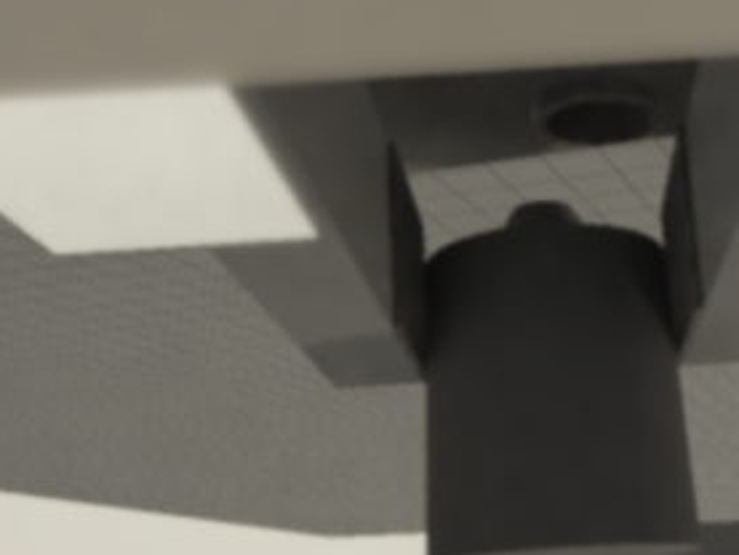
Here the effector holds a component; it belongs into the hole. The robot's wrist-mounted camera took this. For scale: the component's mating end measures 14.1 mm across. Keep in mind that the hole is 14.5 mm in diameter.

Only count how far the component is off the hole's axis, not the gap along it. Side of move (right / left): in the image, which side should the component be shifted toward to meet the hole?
Right
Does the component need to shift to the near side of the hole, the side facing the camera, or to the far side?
near
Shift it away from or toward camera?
Toward
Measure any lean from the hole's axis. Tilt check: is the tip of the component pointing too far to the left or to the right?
left
